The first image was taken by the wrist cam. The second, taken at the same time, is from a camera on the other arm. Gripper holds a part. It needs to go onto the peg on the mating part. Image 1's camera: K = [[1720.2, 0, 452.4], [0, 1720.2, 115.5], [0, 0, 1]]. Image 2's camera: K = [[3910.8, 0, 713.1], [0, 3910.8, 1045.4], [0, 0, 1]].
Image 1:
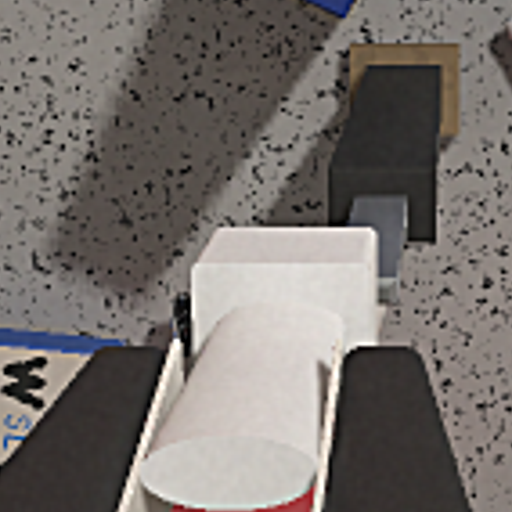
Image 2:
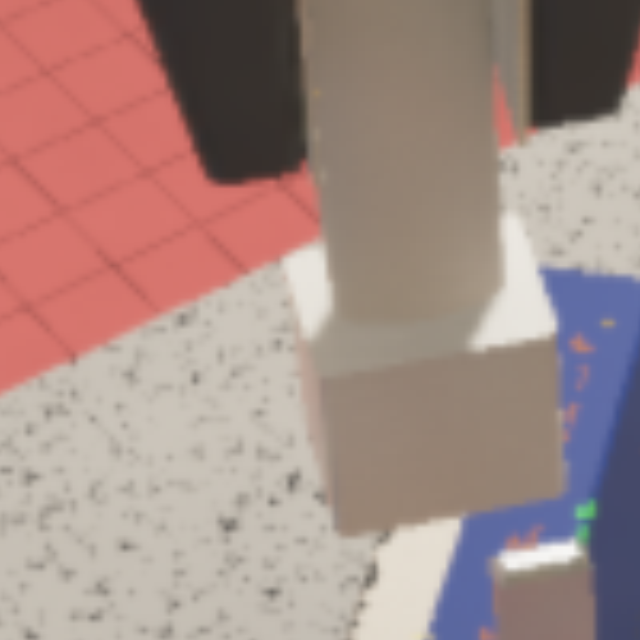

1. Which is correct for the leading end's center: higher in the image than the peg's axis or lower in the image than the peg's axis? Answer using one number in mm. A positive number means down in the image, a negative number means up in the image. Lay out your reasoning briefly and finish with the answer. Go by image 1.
Leading end at (295,286), peg at (364,293)
Gap along the axis ≈ 8.3 mm
Pushed straight on, it lands at (303,266)
Its miss has a component of 26.8 px up in the image
Scale that way ≈ 9.42 px/mm
Offset = 26.8 / 9.42 = 2.8 mm
Answer: -2.8
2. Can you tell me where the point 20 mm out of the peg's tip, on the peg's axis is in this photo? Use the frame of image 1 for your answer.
(353,348)
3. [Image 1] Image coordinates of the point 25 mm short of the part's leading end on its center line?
(269,361)
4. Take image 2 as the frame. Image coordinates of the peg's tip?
(540,556)
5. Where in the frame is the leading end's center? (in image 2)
(435,459)
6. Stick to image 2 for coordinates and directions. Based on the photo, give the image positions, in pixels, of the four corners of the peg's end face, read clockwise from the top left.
(501,555), (574,541), (578,556), (506,570)
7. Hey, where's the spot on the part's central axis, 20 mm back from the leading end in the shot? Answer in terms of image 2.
(413,234)
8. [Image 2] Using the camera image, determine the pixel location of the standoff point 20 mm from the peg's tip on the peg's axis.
(525,342)
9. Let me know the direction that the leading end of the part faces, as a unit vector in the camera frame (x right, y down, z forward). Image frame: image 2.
[0.01, 0.60, 0.80]
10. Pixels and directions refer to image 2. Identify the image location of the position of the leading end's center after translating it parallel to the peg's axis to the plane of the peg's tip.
(443,545)
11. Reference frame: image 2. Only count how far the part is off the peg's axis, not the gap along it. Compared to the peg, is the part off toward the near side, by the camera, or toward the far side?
Toward the far side, 1.8 mm.
